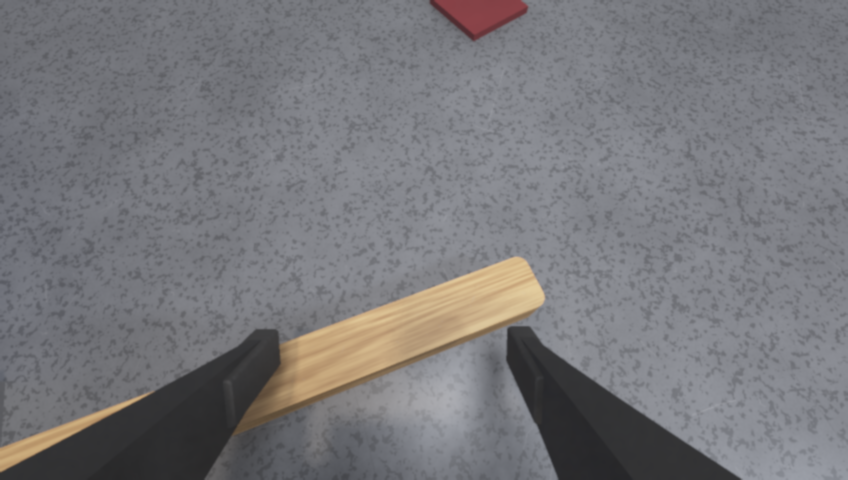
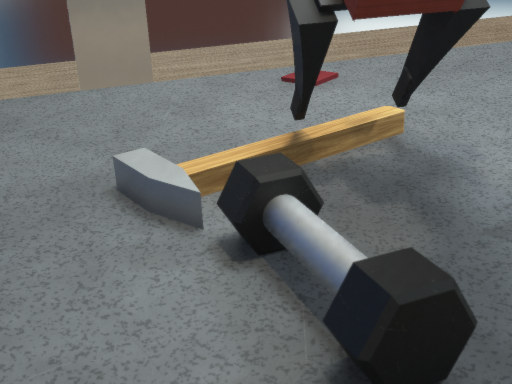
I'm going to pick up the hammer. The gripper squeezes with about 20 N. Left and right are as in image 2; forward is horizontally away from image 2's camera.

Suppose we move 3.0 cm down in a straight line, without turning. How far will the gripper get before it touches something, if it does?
About 1.3 cm
